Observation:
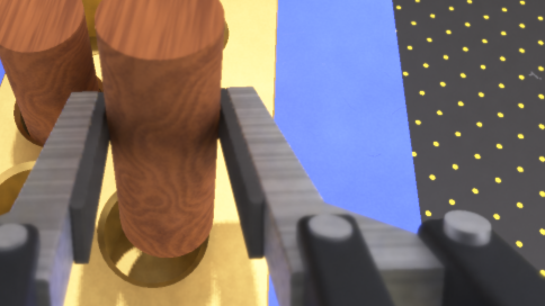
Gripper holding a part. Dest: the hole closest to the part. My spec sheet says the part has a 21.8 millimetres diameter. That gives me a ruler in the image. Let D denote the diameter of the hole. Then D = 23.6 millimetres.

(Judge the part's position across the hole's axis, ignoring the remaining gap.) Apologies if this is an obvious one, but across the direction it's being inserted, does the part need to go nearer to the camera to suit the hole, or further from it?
nearer
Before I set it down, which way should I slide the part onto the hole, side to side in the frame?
Left
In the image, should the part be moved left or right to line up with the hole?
Left
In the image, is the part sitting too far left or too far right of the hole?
Right
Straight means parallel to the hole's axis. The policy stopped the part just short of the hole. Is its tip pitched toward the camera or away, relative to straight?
Its tip is pitched toward the camera.
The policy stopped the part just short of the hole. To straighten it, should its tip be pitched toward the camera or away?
Its tip should be pitched away from the camera.
